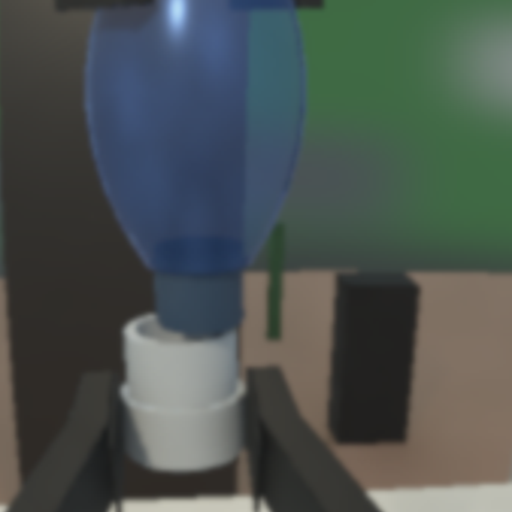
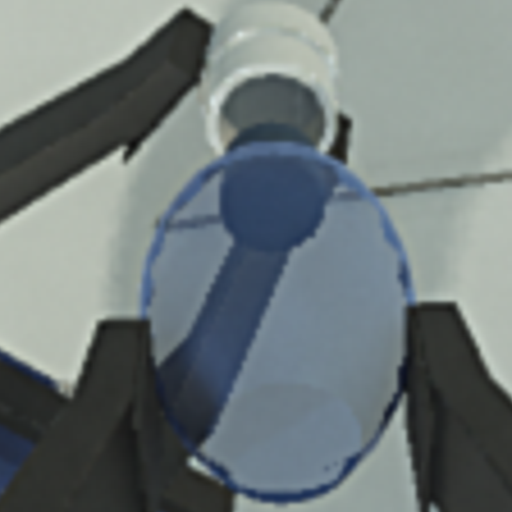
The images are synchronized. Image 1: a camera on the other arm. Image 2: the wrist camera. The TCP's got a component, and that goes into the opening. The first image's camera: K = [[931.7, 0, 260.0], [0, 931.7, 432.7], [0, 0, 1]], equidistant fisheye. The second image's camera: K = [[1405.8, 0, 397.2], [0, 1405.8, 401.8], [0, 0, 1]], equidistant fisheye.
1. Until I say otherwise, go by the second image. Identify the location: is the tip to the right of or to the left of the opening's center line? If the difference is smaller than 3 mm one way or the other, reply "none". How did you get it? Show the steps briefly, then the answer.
Tip at (270, 164), opening at (271, 123)
Gap along the axis ≈ 2.3 mm
Pushed straight in, it lands at (270, 158)
Its miss has a component of 2.7 px to the left
Scale that way ≈ 6.27 px/mm
Offset = 2.7 / 6.27 = 0.4 mm
Answer: none
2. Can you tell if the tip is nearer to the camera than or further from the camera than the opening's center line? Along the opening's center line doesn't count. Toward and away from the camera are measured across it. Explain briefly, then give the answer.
The second image: tip at (270, 164), opening at (271, 123)
The first image: tip at (200, 322), opening at (180, 326)
Let g be the gap along the axis, d the offset away from the second image's camera, and s the offset to the right in the second image
s ≈ -0.4 mm
In the second image it looks 6.6 mm out along the axis: 0.43 g + 0.9 d = 6.6
In the first image it looks 0.7 mm out along the axis: 0.95 g - 0.23 d + 0.19 s = 0.7
Solving: g = 2.3 mm, d = 6.2 mm
Answer: further
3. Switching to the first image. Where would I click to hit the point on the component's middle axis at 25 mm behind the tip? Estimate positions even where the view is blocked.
(197, 184)
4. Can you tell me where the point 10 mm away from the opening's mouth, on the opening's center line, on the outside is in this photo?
(179, 274)
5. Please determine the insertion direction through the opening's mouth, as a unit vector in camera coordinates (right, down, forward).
[0.00, 0.91, 0.41]
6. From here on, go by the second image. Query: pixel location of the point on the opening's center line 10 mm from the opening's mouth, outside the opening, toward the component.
(272, 151)
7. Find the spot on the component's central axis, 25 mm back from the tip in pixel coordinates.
(274, 243)
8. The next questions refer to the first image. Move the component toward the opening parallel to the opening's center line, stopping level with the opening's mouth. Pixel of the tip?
(200, 334)
